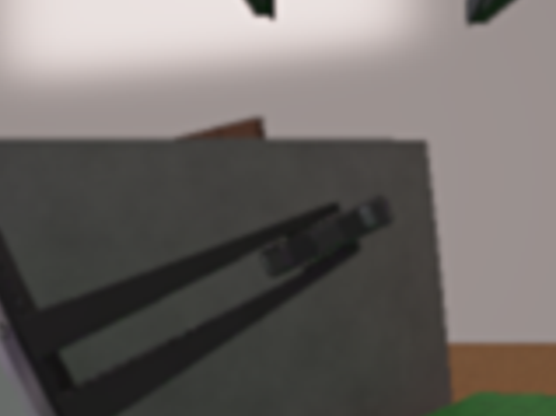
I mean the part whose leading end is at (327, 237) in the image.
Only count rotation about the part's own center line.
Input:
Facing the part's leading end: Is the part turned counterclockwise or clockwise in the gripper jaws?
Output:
Clockwise

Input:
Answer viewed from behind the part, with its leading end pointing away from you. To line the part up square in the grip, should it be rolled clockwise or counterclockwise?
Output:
Clockwise
